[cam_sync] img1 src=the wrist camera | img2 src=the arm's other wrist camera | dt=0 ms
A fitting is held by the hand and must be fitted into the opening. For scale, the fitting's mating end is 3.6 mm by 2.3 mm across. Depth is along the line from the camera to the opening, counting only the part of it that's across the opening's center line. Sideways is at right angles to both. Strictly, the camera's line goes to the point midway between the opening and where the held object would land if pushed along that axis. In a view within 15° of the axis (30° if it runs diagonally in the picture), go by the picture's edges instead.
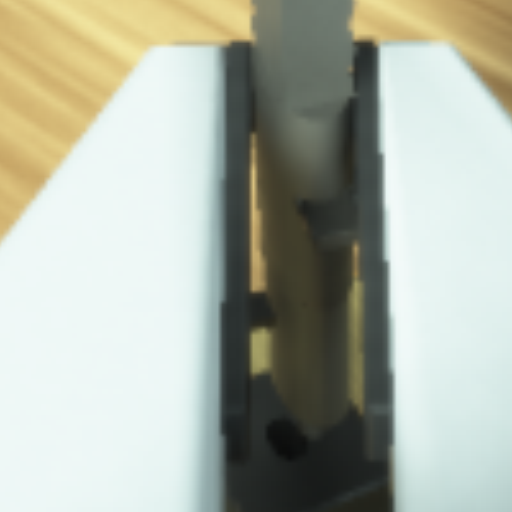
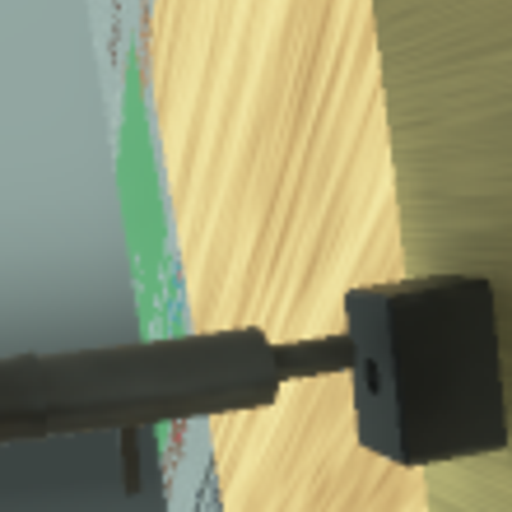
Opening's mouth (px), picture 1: [286, 438]
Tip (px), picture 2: [350, 350]

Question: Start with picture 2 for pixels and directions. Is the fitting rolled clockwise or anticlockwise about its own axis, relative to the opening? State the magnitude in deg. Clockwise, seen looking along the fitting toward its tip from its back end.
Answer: Hard to tell from this view: somewhere between 23.0 degrees clockwise and 5.0 degrees anticlockwise. A closer look or another angle would help.
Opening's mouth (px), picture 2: [372, 376]
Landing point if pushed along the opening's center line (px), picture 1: [311, 428]
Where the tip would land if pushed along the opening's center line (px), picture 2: [369, 347]

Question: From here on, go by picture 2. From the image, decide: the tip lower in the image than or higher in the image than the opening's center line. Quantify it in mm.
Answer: Higher, 2.0 mm

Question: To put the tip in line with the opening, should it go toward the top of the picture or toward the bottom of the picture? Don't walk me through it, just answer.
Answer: Down
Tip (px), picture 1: [311, 418]
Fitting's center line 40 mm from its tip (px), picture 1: [301, 66]

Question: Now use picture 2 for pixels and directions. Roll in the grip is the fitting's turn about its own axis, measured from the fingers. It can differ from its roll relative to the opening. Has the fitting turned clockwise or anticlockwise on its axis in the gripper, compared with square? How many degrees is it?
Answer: Can't tell exactly from this view: somewhere between 4.0 degrees clockwise and 24.0 degrees anticlockwise. I'd look again from closer, or from another side.

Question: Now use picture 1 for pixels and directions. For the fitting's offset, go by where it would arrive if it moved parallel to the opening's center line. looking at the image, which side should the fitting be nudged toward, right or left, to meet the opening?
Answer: left

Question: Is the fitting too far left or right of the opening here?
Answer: right
